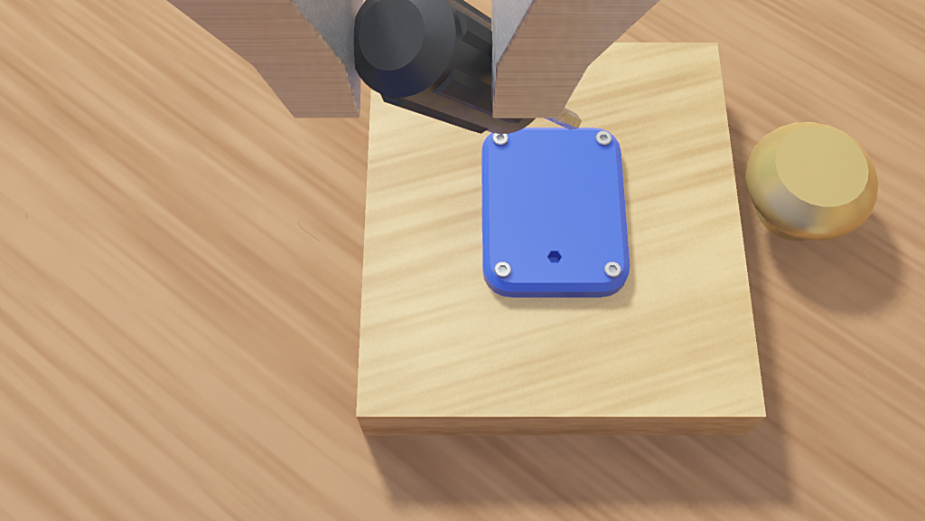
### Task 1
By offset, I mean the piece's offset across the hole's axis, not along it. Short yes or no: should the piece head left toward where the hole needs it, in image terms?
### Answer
No

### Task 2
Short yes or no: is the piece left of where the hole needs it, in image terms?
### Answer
Yes

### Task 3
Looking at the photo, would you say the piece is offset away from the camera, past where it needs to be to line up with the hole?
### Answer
No

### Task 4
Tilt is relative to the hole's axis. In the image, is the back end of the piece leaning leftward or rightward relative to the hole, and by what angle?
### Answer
Leftward, 17°

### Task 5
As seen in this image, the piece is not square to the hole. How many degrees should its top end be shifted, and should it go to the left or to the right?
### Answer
17 degrees, to the right

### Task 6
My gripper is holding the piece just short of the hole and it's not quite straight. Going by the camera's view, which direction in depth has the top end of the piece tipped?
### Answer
Toward the camera
